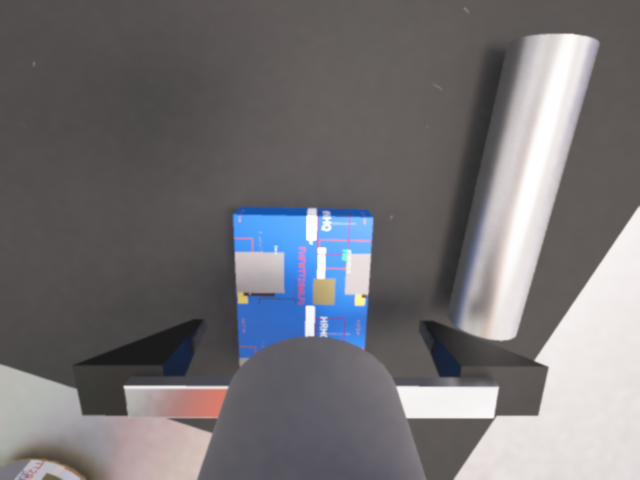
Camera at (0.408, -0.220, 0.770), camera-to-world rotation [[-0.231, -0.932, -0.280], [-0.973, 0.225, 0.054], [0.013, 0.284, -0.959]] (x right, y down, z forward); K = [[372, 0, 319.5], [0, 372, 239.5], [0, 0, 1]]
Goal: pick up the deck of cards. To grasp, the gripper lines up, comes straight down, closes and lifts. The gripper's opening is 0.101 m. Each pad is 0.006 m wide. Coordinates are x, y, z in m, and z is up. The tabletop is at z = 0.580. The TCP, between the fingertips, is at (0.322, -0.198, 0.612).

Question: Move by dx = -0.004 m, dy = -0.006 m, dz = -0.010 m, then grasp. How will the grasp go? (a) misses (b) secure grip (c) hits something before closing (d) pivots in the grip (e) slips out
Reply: a

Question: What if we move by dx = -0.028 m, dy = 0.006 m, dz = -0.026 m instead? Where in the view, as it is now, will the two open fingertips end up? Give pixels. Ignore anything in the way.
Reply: (225, 346) and (404, 347)

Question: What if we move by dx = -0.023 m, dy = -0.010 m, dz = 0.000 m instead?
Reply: (240, 360) and (445, 361)

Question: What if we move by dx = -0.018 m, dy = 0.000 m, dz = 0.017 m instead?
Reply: (208, 378) and (435, 379)
